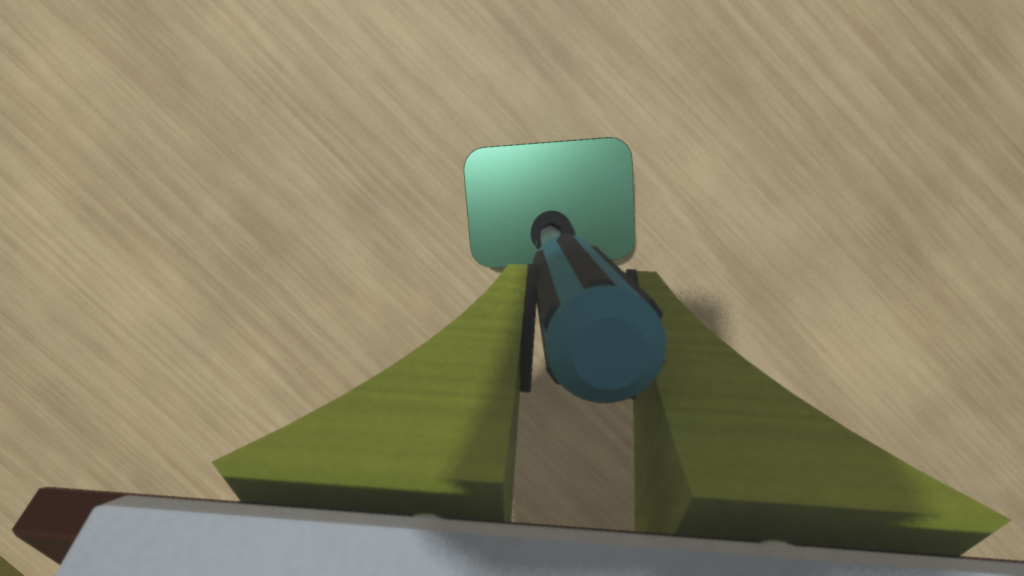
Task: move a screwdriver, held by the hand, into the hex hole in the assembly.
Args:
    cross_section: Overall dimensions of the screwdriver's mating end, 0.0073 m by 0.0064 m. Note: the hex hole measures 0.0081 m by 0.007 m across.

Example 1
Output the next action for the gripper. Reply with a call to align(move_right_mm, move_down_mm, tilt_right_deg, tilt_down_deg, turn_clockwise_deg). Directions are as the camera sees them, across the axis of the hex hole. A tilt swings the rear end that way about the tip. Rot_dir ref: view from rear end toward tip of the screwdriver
align(0.8, 0.1, -3, 0, -7)
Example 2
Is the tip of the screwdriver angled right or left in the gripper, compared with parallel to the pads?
left
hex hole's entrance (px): (551, 233)
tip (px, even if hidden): (549, 235)
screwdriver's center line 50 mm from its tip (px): (558, 253)
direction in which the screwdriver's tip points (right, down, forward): [0.01, -0.19, 0.98]
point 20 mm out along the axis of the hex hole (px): (551, 239)
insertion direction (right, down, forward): [0.06, -0.19, 0.98]
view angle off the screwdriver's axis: 7°
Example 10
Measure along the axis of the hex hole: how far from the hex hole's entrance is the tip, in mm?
Unclear when looking along the axis: about 0 to 14 mm. A look from the side would help.
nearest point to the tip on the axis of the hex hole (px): (551, 235)
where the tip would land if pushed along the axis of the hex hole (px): (549, 233)
